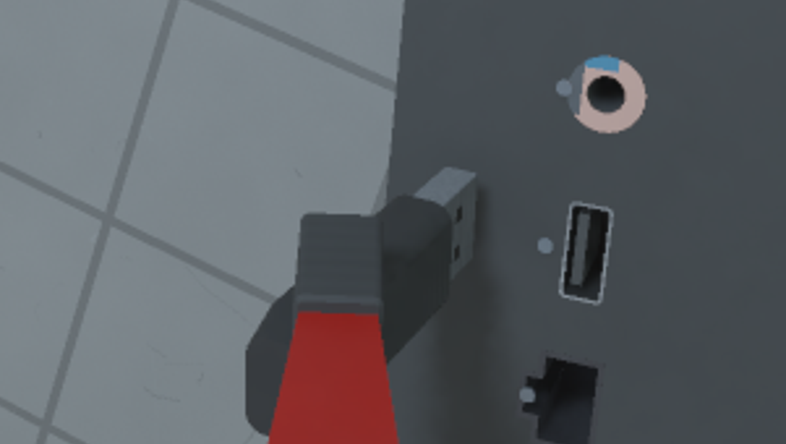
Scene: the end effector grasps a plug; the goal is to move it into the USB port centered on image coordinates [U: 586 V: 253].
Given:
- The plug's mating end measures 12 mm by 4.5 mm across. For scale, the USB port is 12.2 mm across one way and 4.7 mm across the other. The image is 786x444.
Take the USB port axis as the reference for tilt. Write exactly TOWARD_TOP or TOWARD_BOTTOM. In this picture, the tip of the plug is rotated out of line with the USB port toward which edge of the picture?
TOWARD_TOP

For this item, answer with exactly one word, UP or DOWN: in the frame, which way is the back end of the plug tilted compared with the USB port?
DOWN

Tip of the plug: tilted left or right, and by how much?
Right by 8°

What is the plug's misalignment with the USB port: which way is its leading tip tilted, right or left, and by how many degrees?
Right, 8 degrees

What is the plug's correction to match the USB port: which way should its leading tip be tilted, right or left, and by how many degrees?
Left, 8 degrees

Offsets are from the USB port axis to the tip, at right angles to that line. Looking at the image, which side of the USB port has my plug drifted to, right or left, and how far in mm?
Left, 16 mm

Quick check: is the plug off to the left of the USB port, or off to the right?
It's off to the left.

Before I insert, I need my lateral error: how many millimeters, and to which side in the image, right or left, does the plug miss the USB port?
16 mm, left

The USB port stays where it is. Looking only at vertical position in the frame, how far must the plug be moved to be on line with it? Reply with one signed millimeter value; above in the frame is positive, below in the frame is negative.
-4 mm

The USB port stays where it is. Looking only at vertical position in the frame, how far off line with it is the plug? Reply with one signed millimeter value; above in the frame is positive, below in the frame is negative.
+4 mm

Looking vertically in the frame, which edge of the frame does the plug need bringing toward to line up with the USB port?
The bottom edge
